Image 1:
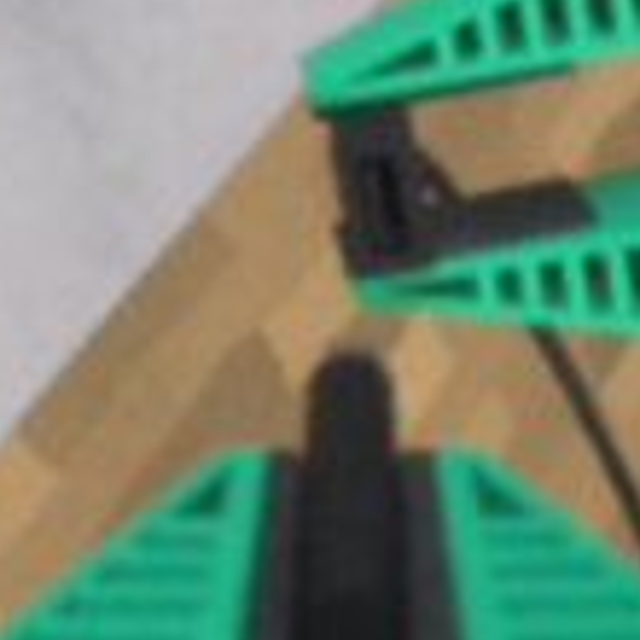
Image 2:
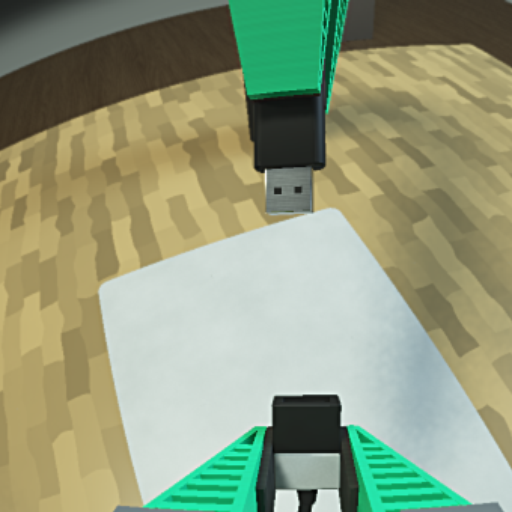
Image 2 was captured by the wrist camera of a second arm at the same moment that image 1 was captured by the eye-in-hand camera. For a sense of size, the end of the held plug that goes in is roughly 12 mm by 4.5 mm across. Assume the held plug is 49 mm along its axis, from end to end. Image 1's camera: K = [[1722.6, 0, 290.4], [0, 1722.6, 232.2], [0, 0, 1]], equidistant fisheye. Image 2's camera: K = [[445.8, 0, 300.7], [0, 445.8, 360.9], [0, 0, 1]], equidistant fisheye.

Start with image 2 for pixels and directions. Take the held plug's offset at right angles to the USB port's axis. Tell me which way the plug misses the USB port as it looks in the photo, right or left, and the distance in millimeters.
Left, 3.6 millimeters
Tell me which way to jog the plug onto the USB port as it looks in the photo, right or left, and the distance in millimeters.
Right, 3.6 millimeters
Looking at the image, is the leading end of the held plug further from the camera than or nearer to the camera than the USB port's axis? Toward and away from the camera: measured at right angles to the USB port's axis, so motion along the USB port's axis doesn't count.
further
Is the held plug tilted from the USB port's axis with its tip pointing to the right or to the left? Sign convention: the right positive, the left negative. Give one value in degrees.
0.0
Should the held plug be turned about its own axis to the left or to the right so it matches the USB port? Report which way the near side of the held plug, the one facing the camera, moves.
right
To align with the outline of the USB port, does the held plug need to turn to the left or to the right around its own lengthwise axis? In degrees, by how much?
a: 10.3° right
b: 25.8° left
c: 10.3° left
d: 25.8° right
a
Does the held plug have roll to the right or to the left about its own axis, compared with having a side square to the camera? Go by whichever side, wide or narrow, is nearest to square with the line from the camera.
left
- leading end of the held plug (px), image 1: [350, 400]
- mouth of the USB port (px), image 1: [383, 206]
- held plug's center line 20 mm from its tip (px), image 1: [351, 496]
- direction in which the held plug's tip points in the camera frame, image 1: [0.03, -0.29, 0.96]
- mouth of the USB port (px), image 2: [306, 399]
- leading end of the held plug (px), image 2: [290, 213]
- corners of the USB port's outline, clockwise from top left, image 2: [283, 397], [329, 396], [330, 401], [282, 402]
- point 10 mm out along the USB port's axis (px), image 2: [306, 361]
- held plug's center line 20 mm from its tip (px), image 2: [289, 140]
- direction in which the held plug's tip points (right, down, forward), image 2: [0.01, 0.98, 0.18]
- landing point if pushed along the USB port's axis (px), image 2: [292, 394]
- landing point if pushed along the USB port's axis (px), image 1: [349, 242]
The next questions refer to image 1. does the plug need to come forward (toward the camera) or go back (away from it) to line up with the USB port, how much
forward, 4.3 mm
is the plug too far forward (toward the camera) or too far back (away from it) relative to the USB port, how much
too far back, 4.3 mm
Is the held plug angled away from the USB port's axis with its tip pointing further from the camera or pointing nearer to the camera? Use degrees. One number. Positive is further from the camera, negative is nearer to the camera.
0.0
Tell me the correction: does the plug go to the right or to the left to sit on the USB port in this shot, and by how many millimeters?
To the right, 4.1 millimeters
